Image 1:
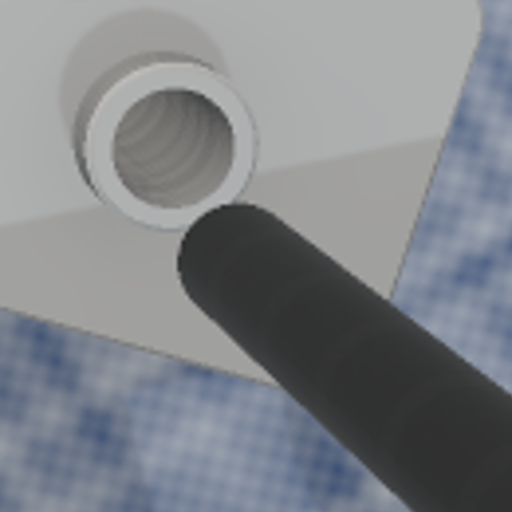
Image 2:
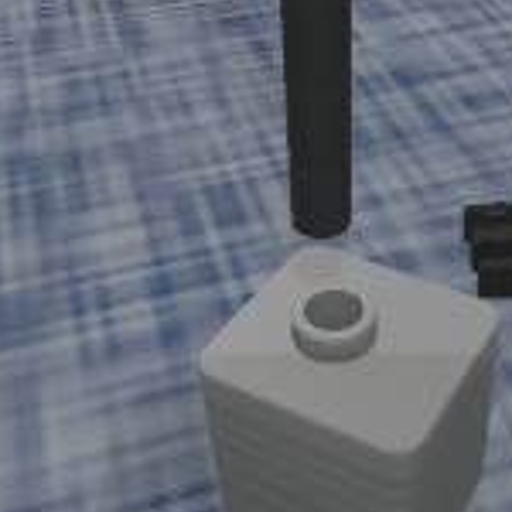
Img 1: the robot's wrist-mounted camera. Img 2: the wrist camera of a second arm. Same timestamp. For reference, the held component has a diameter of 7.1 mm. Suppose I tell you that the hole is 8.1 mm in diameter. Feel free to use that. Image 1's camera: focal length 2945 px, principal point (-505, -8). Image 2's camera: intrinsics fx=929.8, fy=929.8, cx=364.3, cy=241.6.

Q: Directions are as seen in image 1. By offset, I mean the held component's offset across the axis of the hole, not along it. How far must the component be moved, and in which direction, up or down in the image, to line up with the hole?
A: 3.3 mm up
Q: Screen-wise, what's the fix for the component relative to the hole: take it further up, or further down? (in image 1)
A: Take it further up on the screen.
